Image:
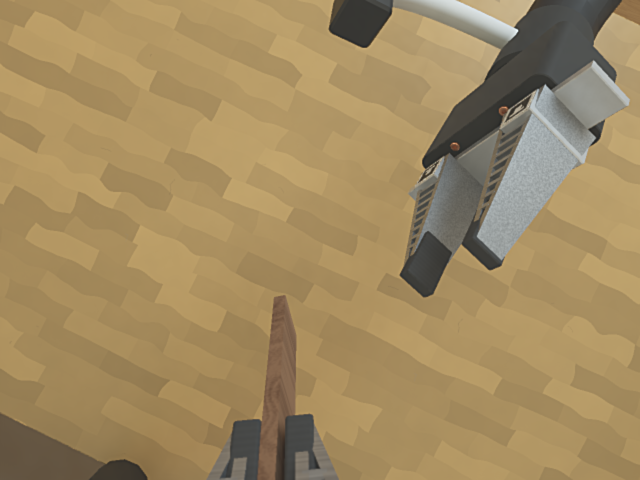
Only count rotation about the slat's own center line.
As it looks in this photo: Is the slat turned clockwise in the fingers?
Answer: No

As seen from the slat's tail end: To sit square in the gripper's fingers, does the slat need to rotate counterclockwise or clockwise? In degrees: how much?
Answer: Clockwise, 7.4°

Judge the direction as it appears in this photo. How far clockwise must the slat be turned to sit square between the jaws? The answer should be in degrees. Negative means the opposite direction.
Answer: 7.4
